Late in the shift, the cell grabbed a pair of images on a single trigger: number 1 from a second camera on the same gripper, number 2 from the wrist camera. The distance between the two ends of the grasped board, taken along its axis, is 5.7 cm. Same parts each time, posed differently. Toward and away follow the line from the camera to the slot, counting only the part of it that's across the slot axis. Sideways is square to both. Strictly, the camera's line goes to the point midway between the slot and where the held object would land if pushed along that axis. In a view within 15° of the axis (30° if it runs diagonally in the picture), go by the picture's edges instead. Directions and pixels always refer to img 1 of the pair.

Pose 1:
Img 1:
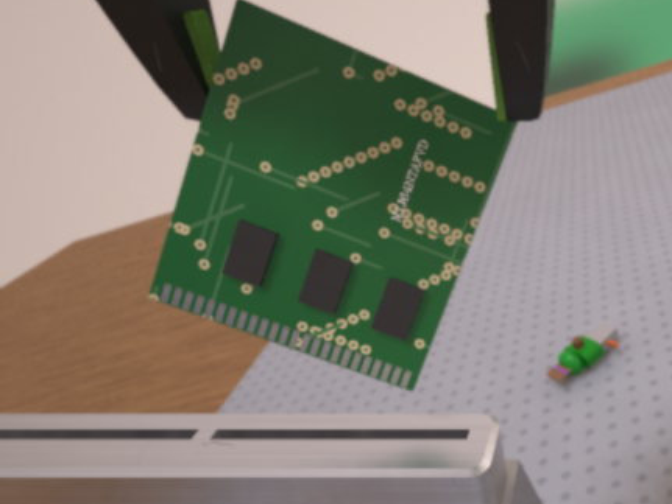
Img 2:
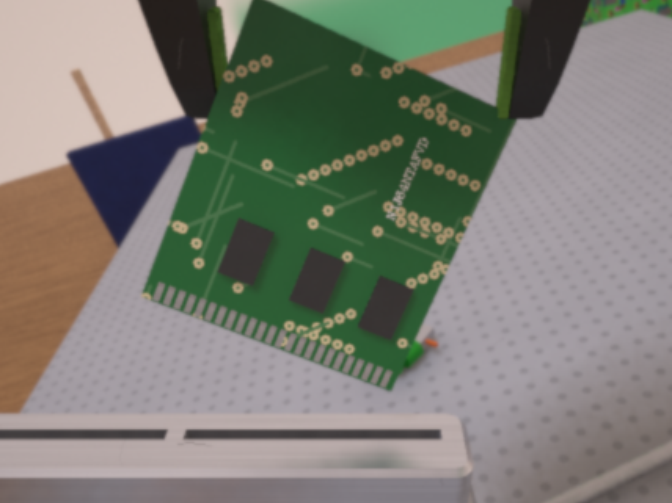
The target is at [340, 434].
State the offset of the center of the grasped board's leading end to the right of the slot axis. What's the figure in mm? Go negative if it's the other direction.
-3.8
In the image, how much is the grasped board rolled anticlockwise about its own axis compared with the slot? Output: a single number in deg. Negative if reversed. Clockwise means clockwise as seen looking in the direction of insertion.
0
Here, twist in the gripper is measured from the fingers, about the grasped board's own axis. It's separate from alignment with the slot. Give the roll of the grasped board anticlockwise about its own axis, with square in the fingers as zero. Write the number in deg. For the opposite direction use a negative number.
4
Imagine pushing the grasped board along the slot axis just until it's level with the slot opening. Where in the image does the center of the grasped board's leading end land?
[312, 418]

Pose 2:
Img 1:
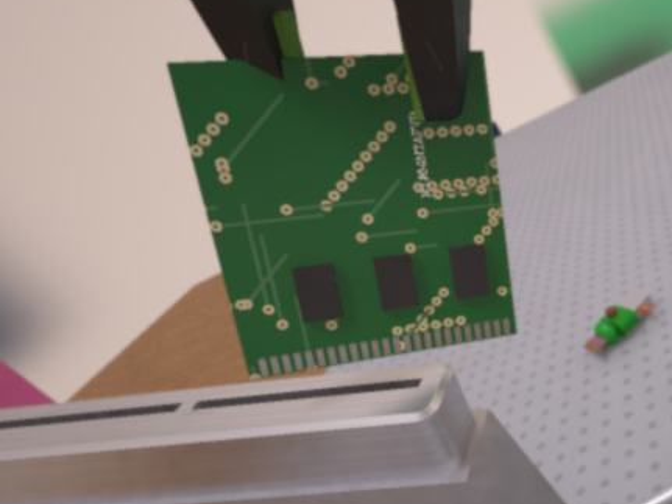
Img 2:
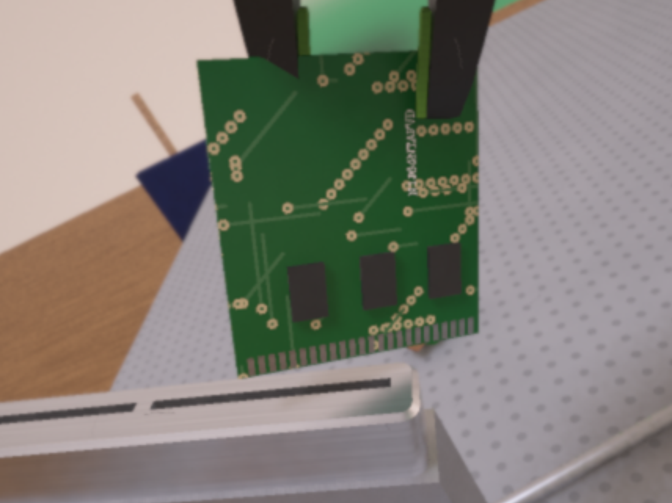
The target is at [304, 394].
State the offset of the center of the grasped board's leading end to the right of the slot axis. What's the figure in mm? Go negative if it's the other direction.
17.8
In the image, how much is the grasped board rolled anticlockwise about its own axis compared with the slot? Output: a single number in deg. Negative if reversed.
22
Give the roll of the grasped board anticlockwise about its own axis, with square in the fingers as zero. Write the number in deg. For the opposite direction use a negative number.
18
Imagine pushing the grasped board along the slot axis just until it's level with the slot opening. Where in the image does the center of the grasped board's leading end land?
[403, 378]
